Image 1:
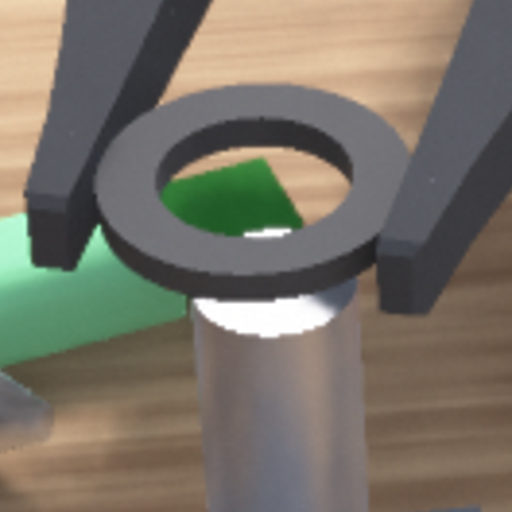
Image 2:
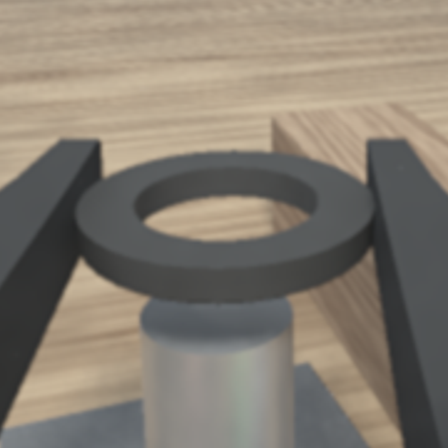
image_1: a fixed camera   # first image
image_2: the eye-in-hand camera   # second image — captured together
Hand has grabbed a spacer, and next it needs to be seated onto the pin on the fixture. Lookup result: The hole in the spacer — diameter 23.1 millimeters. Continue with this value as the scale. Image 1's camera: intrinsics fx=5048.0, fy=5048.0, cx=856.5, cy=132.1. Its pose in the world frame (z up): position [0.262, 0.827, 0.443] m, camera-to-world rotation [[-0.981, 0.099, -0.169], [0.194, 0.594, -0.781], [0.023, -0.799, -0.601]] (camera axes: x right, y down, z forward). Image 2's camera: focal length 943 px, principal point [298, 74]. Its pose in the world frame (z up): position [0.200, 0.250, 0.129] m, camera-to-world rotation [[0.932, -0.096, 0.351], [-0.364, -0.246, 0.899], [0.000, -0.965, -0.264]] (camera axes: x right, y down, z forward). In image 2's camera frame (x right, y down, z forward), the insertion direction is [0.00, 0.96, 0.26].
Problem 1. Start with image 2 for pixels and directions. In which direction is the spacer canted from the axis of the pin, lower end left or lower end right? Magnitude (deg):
0°
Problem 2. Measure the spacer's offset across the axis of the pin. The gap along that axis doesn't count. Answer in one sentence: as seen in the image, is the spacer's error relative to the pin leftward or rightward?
Its error is rightward.
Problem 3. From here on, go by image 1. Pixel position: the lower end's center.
[256, 206]
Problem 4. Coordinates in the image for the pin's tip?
[274, 282]
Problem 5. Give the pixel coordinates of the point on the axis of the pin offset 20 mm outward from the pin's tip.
[266, 148]
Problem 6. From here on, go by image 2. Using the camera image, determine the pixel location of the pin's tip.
[216, 312]
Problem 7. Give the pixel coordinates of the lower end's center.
[227, 232]
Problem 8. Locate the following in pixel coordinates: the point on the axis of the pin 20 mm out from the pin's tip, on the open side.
[212, 167]
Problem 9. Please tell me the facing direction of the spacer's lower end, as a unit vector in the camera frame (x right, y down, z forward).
[0.00, 0.96, 0.26]
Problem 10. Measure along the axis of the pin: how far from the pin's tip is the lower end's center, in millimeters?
11.2 mm
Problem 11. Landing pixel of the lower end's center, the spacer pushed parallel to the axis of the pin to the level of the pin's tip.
[229, 312]
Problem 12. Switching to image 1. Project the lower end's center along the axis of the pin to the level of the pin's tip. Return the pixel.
[260, 280]
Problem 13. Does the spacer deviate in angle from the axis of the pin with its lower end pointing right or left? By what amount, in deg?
0°
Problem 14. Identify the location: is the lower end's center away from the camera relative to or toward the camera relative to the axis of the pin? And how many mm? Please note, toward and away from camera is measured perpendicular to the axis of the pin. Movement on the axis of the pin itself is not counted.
0.4 mm away
